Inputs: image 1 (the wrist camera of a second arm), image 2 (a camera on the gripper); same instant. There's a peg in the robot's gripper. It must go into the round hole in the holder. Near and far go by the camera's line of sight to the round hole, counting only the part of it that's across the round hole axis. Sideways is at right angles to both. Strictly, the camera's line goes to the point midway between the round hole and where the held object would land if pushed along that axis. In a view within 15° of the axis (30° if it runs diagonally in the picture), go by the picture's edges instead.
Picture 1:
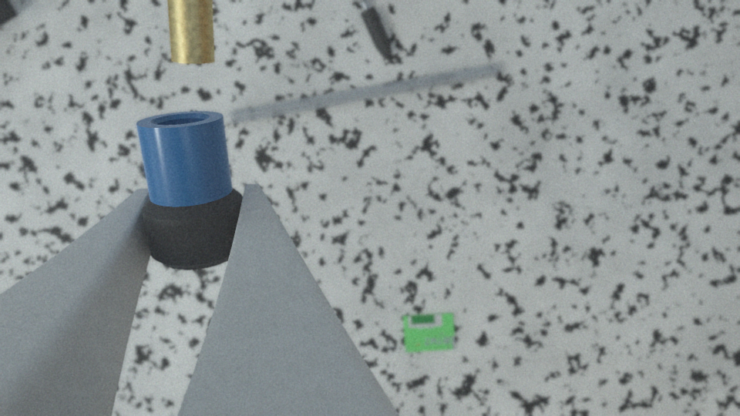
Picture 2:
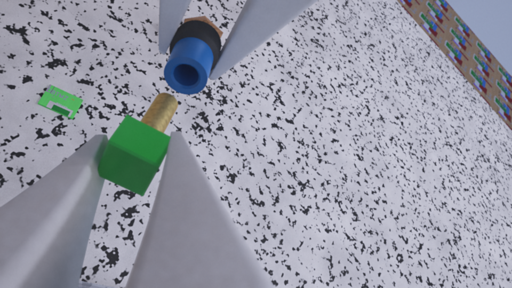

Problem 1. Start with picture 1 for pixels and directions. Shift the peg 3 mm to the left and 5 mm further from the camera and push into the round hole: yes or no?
No. That move goes the wrong way. Swing the peg's rear end 5° to the left and 2° further from the camera, pivoting on its leading end. Shift the peg 3 mm to the left and 5 mm nearer to the camera. Then slide it straight in.
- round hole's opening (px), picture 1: [180, 118]
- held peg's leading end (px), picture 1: [193, 61]
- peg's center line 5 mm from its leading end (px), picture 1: [191, 29]
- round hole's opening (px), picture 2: [185, 76]
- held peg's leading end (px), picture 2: [166, 102]
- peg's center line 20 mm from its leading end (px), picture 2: [142, 143]
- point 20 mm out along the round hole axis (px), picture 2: [171, 115]
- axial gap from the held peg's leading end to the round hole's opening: 8 mm
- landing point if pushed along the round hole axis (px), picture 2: [172, 87]
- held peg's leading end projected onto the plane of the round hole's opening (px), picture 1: [200, 111]
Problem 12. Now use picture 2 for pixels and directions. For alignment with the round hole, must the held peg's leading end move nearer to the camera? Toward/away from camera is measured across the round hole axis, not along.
yes
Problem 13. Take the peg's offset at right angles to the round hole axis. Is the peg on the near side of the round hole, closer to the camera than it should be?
No
